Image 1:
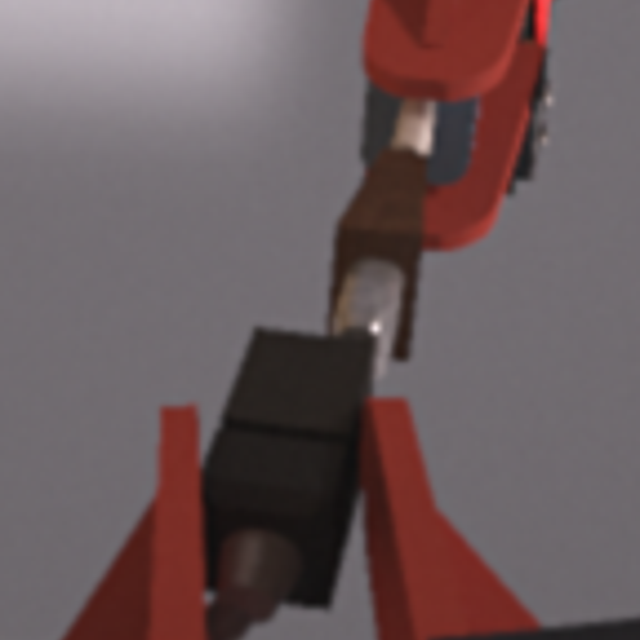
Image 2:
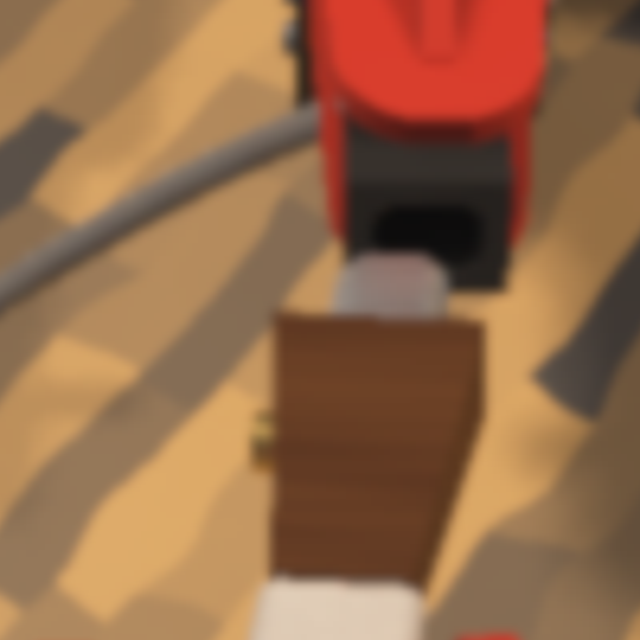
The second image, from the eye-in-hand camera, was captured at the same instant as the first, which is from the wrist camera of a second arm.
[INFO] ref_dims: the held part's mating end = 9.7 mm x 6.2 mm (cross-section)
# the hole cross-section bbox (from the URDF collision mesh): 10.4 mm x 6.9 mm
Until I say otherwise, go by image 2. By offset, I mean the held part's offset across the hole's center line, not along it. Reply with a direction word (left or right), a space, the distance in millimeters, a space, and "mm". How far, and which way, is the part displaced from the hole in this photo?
left 3 mm
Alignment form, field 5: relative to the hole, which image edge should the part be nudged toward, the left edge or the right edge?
Right edge
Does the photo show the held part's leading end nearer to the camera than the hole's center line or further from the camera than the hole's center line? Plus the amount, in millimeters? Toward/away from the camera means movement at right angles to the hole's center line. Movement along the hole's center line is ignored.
nearer, 3 mm
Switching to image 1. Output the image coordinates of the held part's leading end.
(357, 355)
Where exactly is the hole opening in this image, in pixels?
(313, 393)
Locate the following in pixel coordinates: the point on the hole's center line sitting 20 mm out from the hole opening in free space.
(347, 280)
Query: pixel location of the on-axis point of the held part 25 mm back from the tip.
(385, 247)
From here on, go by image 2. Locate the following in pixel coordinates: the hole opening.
(427, 238)
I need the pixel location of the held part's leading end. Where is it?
(394, 277)
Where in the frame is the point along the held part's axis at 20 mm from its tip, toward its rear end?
(372, 415)
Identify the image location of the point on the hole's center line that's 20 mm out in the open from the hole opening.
(435, 361)
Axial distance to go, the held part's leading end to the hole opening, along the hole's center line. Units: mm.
11 mm
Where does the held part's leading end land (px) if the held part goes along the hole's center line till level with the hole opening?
(392, 213)
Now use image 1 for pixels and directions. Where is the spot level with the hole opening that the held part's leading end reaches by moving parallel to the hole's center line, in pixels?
(339, 420)
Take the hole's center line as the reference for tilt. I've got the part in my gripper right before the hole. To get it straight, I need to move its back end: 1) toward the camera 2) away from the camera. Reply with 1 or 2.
1
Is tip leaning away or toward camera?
toward
